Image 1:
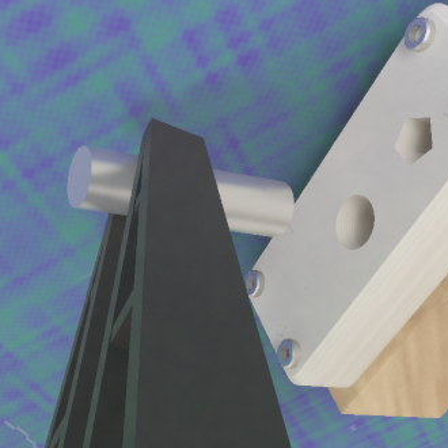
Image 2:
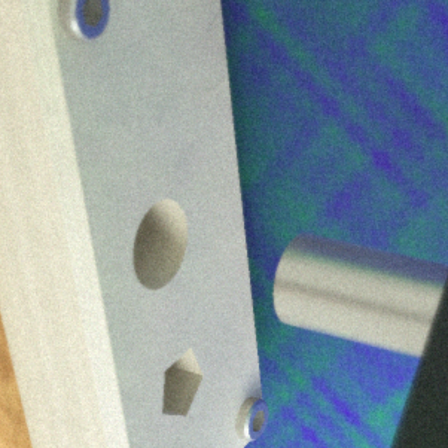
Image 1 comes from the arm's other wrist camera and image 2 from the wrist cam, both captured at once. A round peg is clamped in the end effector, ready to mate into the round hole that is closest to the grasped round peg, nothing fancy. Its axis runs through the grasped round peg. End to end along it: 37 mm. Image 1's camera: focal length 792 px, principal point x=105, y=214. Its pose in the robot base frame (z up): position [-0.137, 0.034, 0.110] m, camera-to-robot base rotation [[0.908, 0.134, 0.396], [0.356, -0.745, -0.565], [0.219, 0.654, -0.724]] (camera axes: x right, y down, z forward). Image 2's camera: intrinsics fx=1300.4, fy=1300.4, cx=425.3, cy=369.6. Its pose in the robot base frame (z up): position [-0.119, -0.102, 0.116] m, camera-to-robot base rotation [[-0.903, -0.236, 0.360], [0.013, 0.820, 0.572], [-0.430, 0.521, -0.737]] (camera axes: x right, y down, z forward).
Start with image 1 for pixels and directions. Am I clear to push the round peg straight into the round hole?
Yes. It's lined up and straight, so push it straight in.
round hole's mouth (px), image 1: x=354, y=222
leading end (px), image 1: x=276, y=209
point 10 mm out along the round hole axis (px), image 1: x=310, y=214
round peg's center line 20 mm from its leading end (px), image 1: x=175, y=192
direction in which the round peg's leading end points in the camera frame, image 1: [0.91, 0.13, 0.40]
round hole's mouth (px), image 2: x=161, y=245
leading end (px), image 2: x=297, y=278
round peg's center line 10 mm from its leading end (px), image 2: x=382, y=299
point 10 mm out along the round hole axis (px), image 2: x=238, y=263
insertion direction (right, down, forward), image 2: [-0.90, -0.24, 0.36]
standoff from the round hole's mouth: 17.3 mm
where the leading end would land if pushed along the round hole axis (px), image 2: x=161, y=245
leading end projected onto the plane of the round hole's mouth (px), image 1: x=354, y=222
